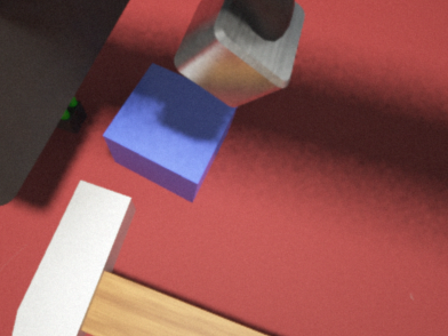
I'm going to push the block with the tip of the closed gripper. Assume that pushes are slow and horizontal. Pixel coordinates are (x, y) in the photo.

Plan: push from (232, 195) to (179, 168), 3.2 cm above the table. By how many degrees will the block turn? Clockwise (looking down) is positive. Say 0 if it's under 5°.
26

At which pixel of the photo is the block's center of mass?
(172, 133)

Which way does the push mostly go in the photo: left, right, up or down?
left
